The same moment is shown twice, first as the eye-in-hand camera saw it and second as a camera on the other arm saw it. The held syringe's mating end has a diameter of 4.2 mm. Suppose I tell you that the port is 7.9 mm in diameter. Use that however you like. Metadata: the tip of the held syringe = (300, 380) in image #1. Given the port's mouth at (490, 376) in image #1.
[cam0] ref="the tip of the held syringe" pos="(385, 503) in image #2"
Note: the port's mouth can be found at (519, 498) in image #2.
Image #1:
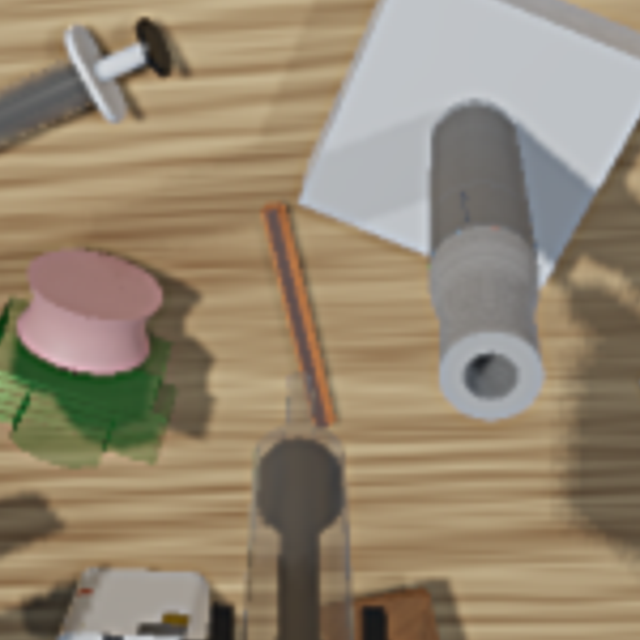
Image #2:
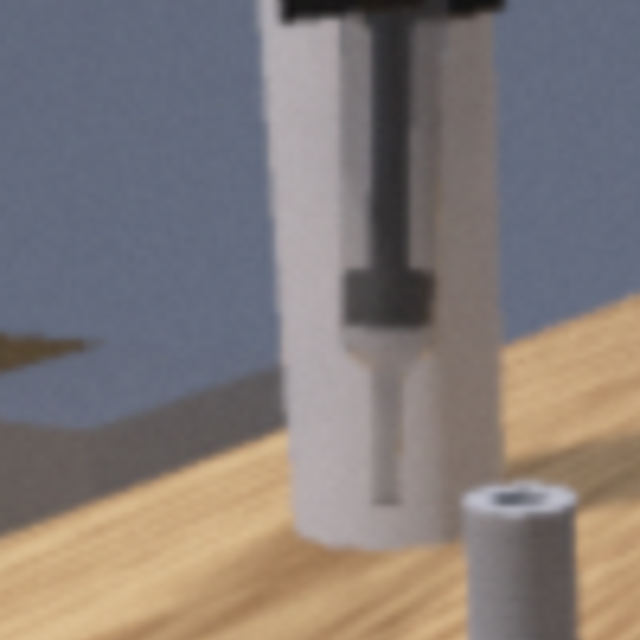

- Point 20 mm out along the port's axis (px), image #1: (496, 460)
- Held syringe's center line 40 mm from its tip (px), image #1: (298, 575)
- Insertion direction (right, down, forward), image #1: [0.11, -0.48, 0.87]
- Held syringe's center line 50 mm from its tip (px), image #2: (391, 68)
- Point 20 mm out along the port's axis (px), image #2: (515, 345)
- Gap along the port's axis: 5.6 mm
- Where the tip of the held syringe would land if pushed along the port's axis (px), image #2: (387, 548)
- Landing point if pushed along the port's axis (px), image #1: (303, 359)
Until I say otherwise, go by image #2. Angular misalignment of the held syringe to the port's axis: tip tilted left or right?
Left
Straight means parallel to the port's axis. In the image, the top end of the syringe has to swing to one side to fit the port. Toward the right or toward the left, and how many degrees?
Toward the left, 3.3°
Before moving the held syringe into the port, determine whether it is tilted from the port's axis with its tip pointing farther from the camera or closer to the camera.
Closer
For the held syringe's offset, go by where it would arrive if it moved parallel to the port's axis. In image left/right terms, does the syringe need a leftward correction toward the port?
No
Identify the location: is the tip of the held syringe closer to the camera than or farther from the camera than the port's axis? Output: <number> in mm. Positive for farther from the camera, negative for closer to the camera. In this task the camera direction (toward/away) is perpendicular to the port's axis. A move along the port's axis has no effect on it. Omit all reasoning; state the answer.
-20.8
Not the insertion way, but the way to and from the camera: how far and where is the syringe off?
20.8 mm too close to the camera
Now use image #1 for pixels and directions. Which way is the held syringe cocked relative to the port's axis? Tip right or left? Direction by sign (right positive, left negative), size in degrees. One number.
-5.4
